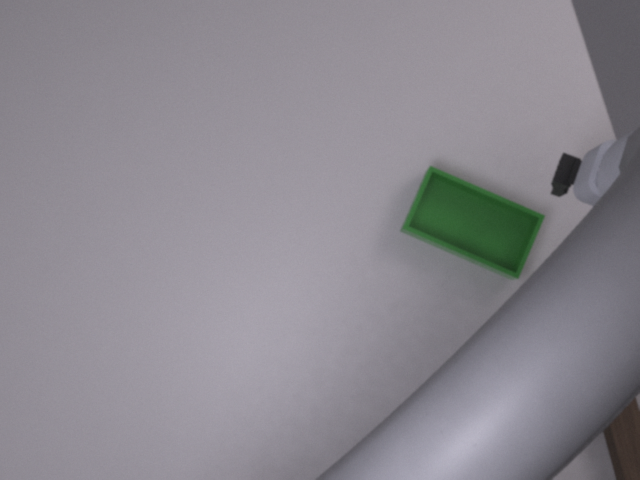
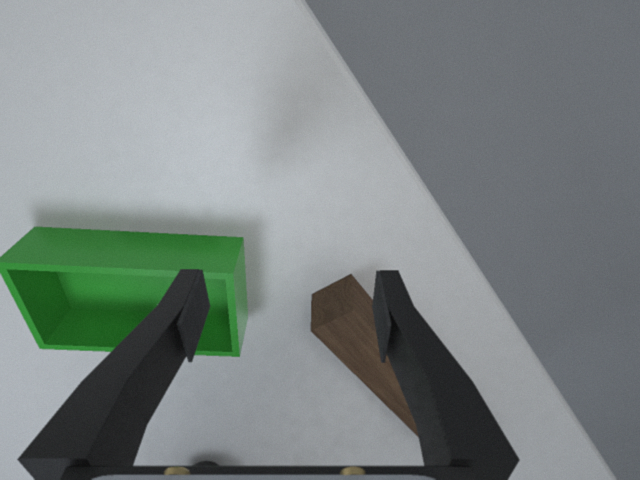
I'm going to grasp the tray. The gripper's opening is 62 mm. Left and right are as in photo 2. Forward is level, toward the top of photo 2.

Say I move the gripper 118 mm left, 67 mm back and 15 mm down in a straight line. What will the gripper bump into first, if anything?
Nothing
